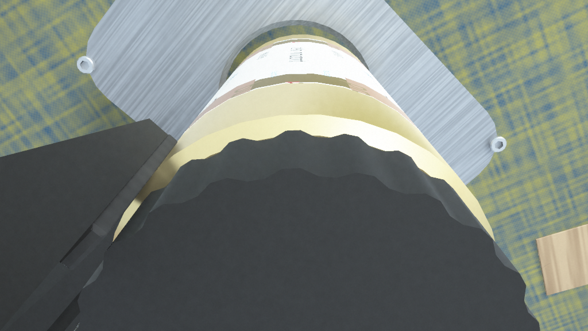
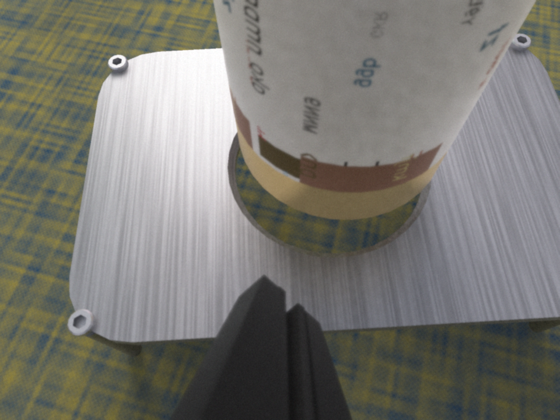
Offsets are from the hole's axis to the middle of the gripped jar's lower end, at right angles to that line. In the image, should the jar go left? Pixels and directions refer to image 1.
Yes
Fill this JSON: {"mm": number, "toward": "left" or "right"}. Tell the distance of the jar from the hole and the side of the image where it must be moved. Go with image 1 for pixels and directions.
{"mm": 1.9, "toward": "left"}
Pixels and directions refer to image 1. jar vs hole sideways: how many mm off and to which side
1.9 mm, right
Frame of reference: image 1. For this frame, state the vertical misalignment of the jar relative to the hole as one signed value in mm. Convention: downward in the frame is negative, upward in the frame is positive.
-0.7 mm
